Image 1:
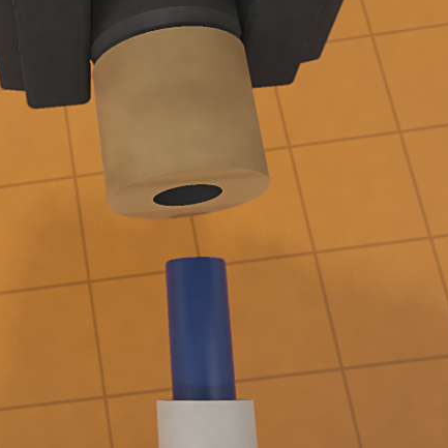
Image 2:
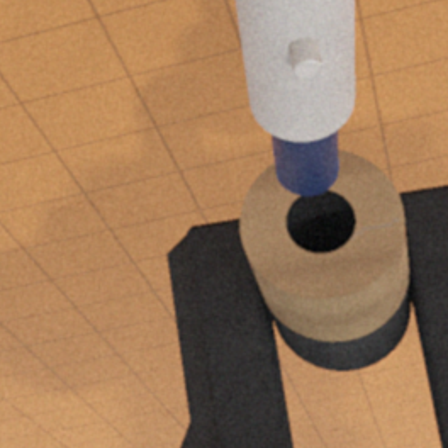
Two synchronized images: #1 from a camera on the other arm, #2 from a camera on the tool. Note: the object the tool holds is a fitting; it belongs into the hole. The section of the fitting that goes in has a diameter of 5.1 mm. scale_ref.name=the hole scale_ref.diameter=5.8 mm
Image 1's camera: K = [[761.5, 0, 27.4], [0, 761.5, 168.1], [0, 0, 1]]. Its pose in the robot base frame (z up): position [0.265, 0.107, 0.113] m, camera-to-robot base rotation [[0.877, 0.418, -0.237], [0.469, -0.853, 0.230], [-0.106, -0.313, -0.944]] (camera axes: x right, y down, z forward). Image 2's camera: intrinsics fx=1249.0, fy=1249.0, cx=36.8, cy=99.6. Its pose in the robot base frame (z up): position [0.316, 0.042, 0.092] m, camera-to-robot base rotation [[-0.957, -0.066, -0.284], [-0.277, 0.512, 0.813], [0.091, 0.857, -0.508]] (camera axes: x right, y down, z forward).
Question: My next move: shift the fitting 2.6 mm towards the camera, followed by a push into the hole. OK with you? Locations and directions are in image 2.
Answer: No. Tilt the fitting's tail end 4° left and 4° towards the camera, pivoting on its tip. Then make that move, and push it straight in.
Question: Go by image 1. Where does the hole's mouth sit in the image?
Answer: (187, 195)
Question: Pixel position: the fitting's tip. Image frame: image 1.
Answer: (195, 261)
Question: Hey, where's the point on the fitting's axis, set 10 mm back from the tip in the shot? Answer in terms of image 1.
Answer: (203, 383)
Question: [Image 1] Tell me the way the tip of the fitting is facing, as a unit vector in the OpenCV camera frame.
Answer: [-0.01, -0.96, 0.27]
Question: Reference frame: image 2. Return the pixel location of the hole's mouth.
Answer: (320, 221)
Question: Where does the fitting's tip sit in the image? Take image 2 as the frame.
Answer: (307, 169)
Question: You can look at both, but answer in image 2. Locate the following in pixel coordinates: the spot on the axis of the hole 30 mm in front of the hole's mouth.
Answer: (279, 47)
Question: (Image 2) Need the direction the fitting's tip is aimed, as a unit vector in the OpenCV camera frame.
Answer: [0.21, 0.52, 0.82]
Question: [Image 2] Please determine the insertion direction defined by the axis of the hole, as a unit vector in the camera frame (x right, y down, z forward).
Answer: [0.28, 0.45, 0.85]
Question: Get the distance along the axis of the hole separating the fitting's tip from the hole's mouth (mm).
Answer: 5.1
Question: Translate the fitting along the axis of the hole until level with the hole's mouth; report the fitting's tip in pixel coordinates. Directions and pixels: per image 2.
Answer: (312, 193)
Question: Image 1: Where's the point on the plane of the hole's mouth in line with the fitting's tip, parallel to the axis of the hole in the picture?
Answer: (186, 204)
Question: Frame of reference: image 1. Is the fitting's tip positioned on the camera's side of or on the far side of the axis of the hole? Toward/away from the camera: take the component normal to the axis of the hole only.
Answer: far side
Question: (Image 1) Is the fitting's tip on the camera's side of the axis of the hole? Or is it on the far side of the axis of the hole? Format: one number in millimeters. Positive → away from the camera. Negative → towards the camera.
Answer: 2.6
